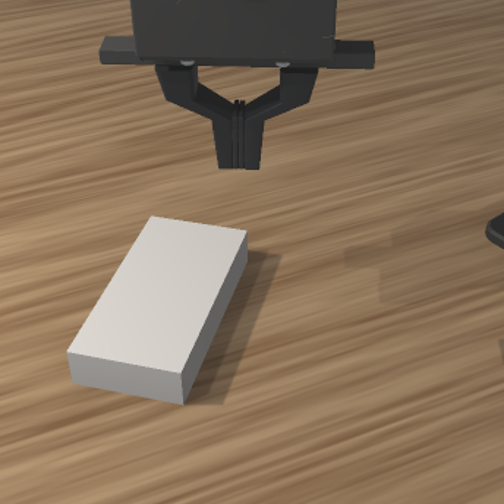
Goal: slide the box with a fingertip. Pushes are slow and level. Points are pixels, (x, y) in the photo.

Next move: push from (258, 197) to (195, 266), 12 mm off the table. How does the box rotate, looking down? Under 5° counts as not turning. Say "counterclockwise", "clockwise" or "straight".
straight
